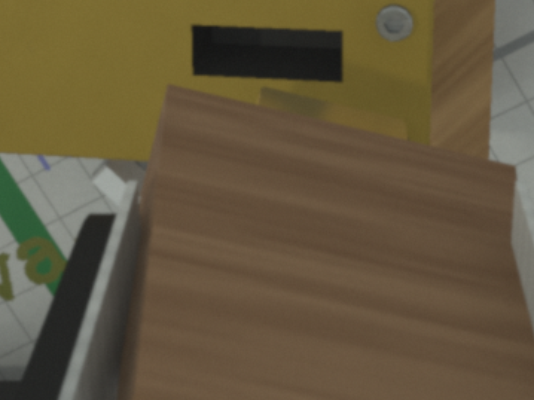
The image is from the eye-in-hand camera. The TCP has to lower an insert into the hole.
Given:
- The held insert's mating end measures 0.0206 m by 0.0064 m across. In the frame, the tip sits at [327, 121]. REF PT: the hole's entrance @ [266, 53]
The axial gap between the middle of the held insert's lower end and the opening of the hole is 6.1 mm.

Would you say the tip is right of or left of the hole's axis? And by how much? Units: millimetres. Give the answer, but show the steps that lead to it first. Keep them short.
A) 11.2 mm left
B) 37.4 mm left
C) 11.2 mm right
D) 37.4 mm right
Tip at [327, 121], hole at [266, 53]
Gap along the axis ≈ 6.1 mm
Pushed straight in, it lands at [331, 103]
Its miss has a component of 77.2 px right
Scale that way ≈ 6.92 px/mm
Offset = 77.2 / 6.92 = 11.2 mm
Final answer: C

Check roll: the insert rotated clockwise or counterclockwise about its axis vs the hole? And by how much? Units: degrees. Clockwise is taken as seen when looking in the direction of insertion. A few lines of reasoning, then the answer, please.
Across its tip, its midline runs from [258, 105] to [395, 137]
Matched to the hole, that would run from [256, 121] to [397, 121]
So it's rolled about 15° clockwise
Final answer: Clockwise, 15 deg

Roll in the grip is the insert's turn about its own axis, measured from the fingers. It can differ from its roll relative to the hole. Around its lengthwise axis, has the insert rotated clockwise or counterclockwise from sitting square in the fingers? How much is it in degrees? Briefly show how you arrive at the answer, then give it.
Across its tip, its midline runs from [258, 105] to [395, 137]
Square in the fingers, that would run from [256, 121] to [397, 121]
So it's rolled about 15° clockwise
Final answer: Clockwise, 15 deg

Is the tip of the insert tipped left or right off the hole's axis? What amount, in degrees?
Left, 8 deg

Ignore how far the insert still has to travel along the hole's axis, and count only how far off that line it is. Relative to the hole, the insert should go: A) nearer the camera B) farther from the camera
A

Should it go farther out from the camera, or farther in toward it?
Farther in toward the camera, 4.1 mm.

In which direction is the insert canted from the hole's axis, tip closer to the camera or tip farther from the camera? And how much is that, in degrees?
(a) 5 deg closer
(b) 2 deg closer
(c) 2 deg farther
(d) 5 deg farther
a

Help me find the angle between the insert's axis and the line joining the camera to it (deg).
32 deg

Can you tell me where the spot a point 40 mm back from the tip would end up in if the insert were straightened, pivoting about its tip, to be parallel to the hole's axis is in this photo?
[286, 296]

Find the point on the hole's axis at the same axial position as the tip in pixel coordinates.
[259, 69]
